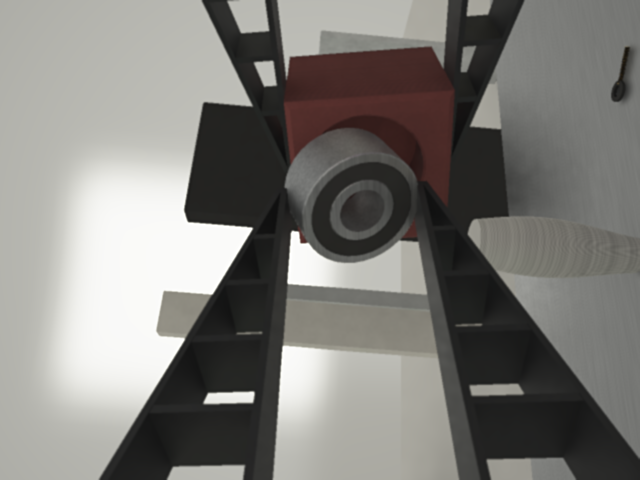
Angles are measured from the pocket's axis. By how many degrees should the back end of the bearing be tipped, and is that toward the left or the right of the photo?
18°, toward the left.
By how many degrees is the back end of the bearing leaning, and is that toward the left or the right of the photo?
18°, toward the right.
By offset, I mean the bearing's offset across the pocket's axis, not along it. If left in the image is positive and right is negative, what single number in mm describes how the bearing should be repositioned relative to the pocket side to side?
-7.1 mm
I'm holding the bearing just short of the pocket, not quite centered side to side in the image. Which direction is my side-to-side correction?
Rightward.
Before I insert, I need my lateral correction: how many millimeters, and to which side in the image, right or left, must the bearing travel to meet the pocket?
7.1 mm, right
